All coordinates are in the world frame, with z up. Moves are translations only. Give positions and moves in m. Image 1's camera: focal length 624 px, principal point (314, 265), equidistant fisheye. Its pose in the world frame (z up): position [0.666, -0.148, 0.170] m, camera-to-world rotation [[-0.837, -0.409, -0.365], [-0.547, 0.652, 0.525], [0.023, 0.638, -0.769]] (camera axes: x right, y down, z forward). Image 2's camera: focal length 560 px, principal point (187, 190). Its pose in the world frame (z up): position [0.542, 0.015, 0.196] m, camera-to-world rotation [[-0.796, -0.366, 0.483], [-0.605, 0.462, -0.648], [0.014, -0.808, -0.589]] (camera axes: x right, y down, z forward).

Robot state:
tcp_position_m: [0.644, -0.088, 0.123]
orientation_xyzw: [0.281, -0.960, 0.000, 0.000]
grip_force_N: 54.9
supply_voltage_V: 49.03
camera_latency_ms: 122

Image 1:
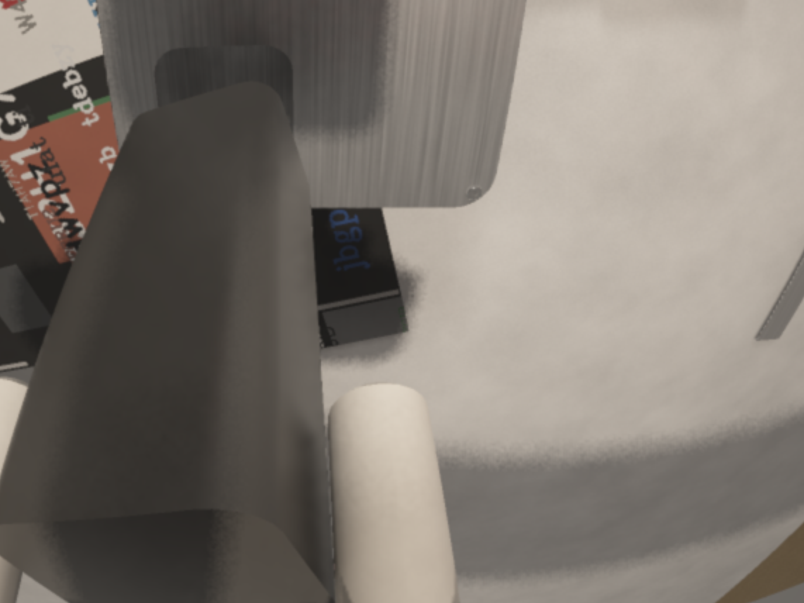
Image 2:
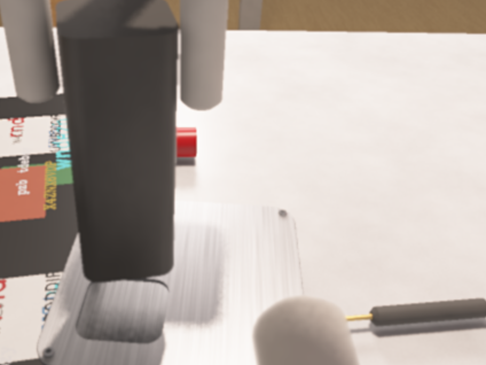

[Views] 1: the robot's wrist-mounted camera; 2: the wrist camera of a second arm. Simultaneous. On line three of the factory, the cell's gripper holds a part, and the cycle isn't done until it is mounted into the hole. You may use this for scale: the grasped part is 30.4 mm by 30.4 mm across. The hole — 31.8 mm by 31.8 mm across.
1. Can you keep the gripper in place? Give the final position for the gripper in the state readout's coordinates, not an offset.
[0.644, -0.088, 0.123]
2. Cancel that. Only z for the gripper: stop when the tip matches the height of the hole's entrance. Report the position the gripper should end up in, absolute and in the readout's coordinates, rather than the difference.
[0.644, -0.088, 0.095]
